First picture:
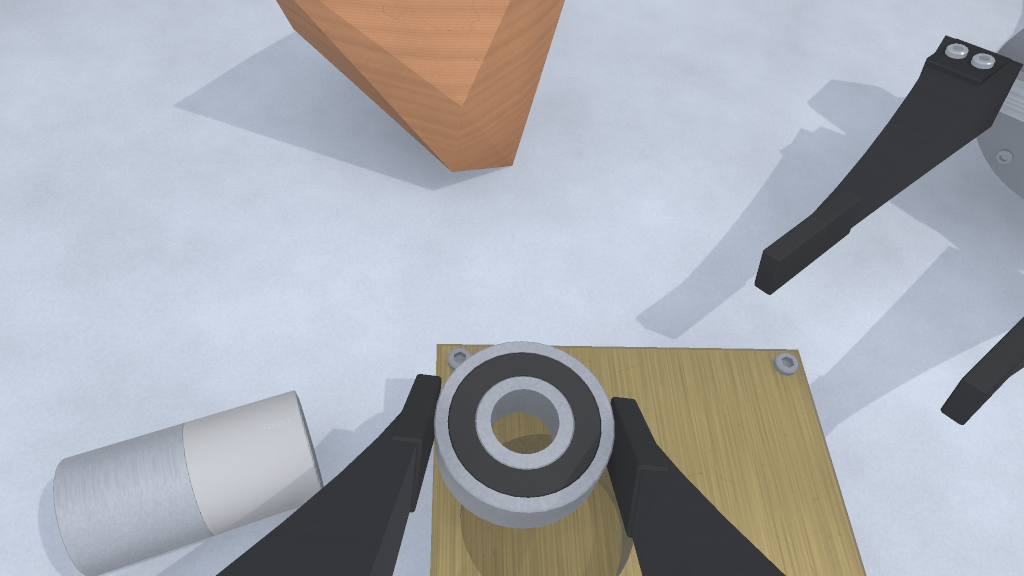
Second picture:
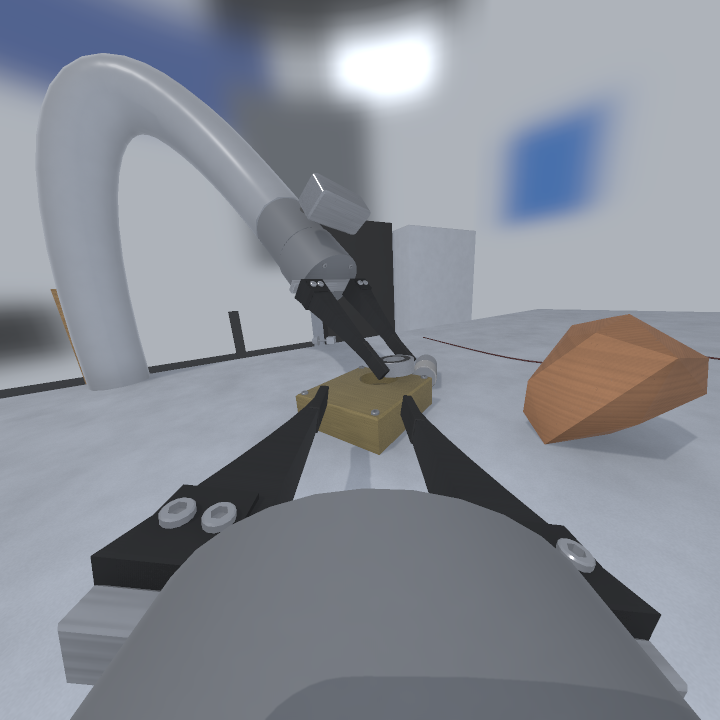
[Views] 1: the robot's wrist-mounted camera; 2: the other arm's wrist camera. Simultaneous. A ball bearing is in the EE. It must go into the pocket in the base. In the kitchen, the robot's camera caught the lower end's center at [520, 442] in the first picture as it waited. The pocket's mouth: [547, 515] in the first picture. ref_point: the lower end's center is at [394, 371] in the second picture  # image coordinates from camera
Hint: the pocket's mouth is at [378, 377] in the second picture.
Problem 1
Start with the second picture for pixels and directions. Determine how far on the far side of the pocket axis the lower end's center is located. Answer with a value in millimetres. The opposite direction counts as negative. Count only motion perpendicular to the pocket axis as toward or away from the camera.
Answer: -2
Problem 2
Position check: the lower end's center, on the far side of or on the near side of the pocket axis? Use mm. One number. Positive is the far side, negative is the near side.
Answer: -2
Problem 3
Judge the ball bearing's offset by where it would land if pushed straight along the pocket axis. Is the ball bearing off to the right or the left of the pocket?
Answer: It's off to the right.
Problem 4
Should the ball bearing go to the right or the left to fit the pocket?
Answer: It should go to the left.
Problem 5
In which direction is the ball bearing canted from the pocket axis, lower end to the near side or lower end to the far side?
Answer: Near side
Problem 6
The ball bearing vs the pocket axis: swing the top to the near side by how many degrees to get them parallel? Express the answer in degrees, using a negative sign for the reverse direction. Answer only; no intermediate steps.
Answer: 3
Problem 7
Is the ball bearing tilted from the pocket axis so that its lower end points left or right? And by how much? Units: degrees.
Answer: Right, 2°
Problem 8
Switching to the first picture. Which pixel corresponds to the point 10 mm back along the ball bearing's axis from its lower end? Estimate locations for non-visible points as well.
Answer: [524, 424]
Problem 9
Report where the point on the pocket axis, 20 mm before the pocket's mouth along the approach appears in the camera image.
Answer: [561, 480]
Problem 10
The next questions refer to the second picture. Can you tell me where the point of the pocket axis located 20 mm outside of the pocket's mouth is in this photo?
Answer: [377, 357]
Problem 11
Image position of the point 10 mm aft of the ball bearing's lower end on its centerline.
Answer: [393, 361]
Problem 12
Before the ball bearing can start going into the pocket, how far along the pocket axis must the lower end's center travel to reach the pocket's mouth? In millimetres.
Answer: 6 mm
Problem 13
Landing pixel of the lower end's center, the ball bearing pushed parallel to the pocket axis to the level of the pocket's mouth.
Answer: [394, 378]
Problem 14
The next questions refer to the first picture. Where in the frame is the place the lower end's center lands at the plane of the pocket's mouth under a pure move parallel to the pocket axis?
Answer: [517, 453]
